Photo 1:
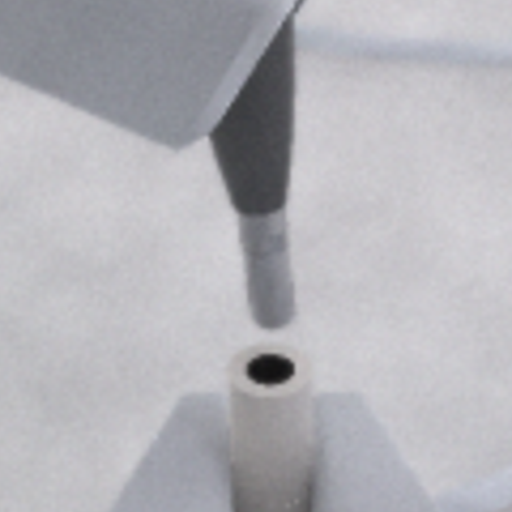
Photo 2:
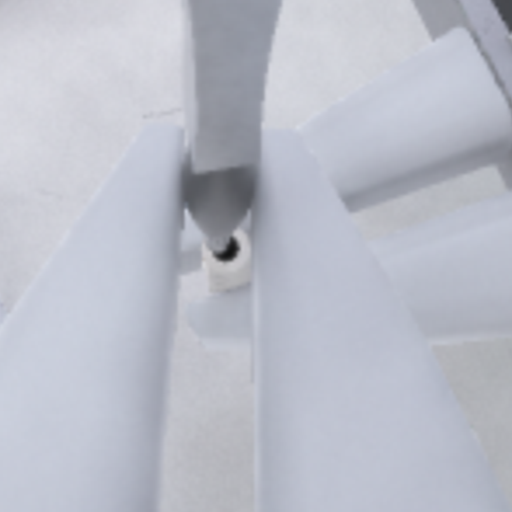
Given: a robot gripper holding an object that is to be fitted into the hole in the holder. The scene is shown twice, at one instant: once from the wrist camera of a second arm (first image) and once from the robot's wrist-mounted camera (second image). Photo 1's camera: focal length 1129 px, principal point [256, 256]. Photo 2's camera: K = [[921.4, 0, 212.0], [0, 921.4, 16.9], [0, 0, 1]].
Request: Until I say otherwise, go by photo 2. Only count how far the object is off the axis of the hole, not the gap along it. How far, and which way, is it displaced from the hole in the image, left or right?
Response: 1.1 mm left
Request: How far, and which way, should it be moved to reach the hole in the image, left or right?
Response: 1.1 mm right
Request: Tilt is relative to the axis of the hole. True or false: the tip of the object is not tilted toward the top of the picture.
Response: False
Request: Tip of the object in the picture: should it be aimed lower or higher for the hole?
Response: lower
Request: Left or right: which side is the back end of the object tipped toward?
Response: Right
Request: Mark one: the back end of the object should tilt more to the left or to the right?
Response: left
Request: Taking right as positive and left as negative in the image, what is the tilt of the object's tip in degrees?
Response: -3°
